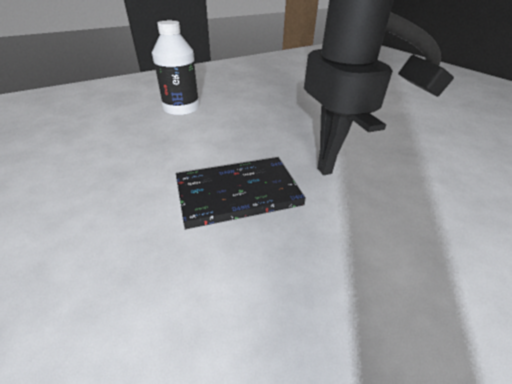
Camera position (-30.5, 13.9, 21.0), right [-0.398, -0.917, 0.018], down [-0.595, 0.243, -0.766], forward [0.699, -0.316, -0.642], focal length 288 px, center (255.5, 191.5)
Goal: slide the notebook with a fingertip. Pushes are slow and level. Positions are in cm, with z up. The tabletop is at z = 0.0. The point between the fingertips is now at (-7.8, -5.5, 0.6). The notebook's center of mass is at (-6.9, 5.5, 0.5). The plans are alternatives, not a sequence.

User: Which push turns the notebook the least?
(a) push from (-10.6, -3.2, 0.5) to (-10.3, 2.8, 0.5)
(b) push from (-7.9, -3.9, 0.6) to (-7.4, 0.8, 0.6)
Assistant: (b)

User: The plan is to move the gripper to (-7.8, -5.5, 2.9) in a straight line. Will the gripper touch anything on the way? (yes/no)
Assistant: no

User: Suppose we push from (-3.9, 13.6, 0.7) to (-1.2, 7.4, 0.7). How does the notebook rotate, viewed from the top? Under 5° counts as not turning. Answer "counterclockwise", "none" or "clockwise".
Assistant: clockwise

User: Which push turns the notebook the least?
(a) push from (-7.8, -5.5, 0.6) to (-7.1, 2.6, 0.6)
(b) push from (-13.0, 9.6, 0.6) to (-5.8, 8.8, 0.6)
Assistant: (a)

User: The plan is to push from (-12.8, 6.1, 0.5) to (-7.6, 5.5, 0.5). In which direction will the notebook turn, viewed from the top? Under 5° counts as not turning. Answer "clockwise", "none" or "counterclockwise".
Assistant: none

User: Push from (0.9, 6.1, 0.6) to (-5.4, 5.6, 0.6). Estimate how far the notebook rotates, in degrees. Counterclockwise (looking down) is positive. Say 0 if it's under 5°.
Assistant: 0

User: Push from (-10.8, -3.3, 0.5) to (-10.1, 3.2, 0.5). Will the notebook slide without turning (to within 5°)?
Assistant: No.

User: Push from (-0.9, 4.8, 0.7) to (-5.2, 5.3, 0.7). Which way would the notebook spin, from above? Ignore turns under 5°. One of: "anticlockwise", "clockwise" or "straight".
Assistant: straight

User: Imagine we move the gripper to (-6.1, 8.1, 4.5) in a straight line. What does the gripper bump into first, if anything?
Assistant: Nothing

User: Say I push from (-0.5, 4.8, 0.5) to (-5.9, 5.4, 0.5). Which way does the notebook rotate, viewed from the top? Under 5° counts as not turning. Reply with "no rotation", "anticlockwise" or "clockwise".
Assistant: no rotation

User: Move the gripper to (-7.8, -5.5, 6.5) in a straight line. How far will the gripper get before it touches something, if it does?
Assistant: All the way
